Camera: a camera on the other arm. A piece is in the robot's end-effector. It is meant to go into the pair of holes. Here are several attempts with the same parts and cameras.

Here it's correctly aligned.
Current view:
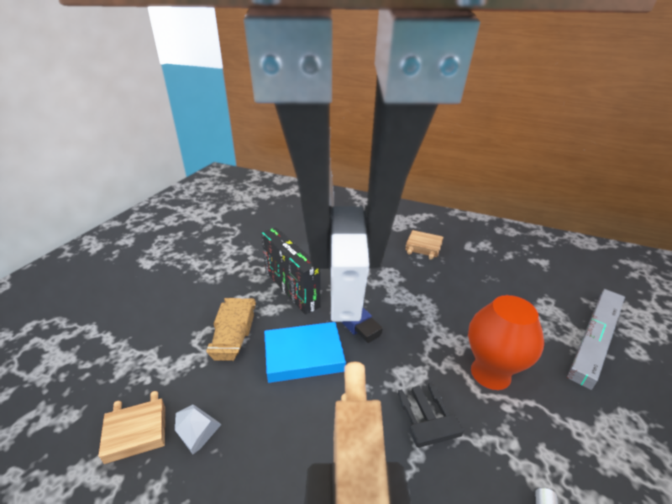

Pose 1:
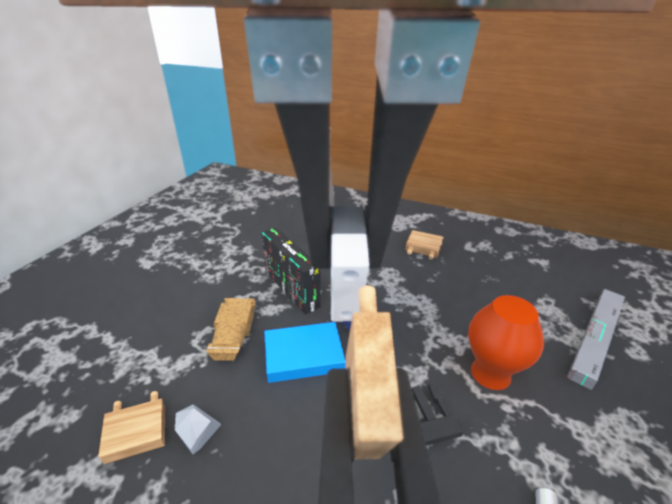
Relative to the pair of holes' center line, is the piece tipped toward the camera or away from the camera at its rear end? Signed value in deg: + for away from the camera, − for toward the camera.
3
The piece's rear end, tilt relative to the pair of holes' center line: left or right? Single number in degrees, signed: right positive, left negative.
0
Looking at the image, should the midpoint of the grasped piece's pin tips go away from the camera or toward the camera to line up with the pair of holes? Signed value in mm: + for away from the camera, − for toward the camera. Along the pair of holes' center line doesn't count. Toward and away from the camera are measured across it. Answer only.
-4.4
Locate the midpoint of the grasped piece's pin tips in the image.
(362, 307)
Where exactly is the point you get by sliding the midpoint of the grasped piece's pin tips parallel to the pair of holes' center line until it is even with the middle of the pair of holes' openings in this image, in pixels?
(362, 302)
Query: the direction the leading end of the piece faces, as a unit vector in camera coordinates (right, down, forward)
[-0.02, -0.83, 0.55]
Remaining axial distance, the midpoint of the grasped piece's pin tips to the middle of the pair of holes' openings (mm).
1.7 mm

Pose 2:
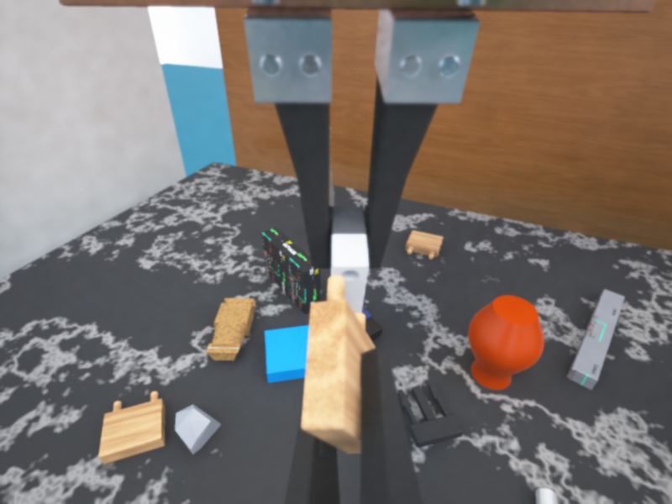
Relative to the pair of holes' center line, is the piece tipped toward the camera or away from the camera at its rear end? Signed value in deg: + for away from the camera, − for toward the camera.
2
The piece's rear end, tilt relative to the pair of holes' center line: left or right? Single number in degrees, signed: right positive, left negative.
-3
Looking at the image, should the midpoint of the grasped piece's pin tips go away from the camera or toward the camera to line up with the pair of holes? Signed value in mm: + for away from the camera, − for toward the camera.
-0.1
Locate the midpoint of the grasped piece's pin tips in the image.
(348, 297)
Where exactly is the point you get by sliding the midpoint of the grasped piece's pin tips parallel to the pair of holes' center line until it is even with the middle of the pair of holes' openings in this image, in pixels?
(348, 296)
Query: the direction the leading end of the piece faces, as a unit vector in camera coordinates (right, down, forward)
[0.03, -0.82, 0.57]
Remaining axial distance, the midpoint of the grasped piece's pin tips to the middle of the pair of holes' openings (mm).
0.4 mm
